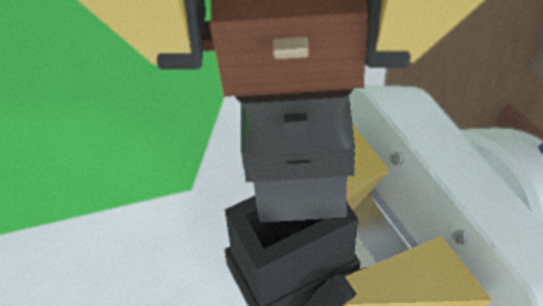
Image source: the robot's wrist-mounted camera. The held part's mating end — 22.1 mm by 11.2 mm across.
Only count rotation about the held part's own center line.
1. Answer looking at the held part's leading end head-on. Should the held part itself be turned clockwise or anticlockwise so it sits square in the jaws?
anticlockwise
